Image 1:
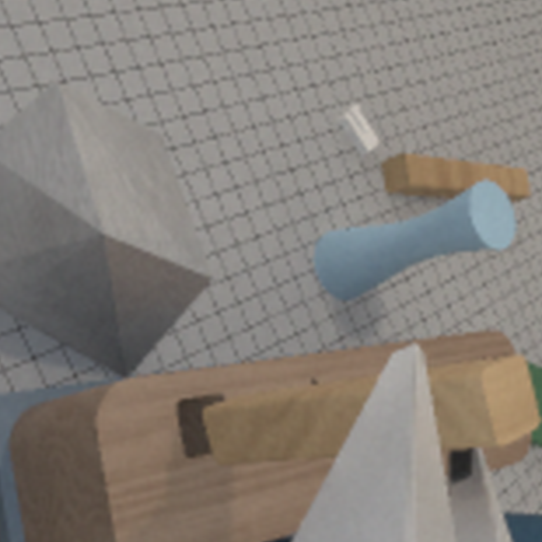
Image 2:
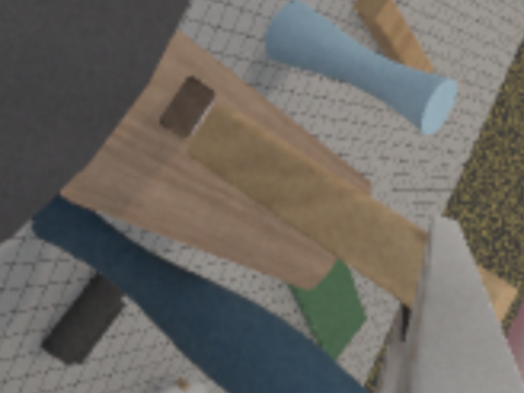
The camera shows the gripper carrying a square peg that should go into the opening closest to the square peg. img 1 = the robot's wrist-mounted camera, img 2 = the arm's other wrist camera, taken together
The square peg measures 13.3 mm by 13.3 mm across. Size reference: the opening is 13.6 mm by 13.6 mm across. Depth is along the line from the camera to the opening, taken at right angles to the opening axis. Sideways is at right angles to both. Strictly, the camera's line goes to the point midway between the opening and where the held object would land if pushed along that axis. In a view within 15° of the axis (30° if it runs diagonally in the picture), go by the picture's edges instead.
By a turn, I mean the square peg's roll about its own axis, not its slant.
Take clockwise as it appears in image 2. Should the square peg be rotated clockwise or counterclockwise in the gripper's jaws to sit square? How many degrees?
counterclockwise, 25 degrees
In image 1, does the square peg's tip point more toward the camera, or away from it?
away
